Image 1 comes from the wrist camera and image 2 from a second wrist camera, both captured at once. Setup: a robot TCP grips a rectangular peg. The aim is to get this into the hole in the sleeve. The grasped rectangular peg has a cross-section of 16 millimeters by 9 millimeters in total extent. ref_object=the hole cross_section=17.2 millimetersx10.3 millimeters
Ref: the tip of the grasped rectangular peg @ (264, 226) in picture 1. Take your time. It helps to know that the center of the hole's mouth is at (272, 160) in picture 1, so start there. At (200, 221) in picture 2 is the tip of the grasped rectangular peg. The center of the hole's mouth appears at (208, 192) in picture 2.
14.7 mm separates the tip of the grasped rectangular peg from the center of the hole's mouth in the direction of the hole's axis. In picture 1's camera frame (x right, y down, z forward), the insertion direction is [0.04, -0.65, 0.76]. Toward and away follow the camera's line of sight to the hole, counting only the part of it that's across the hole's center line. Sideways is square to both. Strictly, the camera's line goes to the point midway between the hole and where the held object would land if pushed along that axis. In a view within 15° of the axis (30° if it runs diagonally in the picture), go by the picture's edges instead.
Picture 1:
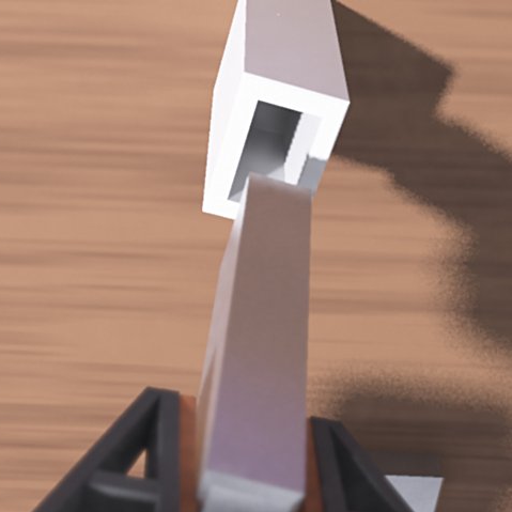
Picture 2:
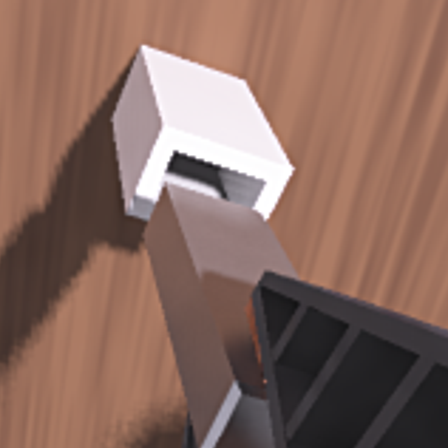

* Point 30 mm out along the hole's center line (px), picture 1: (275, 263)
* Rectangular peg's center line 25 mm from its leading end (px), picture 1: (254, 325)
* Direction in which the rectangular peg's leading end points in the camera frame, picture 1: [0.10, -0.64, 0.76]
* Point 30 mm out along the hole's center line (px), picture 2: (235, 274)
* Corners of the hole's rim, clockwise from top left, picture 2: (173, 149), (268, 181), (241, 234), (149, 204)
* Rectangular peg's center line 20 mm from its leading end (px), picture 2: (222, 273)
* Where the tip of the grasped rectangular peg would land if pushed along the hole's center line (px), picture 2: (189, 184)
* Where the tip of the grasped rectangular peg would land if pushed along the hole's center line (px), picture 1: (264, 179)
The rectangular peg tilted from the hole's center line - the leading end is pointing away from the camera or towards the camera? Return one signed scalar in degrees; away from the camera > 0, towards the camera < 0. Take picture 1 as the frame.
+1
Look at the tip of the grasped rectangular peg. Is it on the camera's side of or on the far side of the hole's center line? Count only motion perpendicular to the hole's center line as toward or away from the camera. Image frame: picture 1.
Far side
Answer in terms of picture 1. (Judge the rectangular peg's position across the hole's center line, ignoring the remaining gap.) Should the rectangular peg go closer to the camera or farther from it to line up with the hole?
Closer
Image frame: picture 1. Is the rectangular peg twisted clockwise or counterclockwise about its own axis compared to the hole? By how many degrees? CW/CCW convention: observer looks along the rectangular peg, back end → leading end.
1° counterclockwise
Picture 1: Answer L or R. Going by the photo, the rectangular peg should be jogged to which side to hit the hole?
R
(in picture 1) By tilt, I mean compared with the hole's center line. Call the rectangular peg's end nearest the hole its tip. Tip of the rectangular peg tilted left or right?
Right
